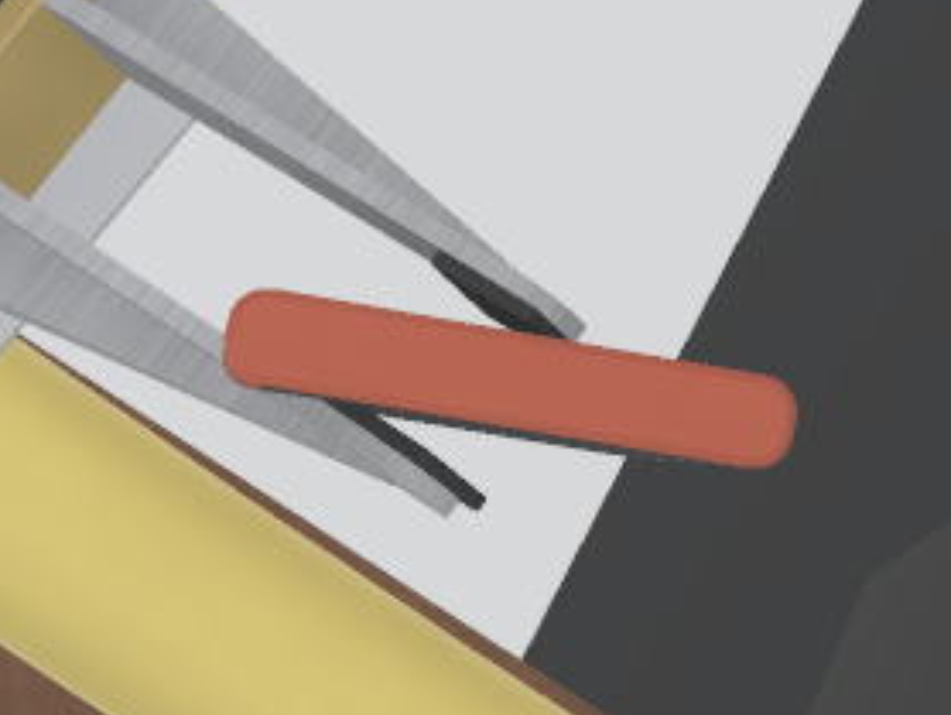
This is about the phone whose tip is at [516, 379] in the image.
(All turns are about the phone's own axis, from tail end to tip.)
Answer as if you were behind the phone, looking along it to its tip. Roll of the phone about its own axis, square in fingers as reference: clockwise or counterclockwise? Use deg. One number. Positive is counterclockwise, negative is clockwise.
-26
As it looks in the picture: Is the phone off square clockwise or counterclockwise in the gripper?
Counterclockwise
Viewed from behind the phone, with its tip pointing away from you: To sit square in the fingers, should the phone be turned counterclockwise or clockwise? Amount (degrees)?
Counterclockwise, 26°
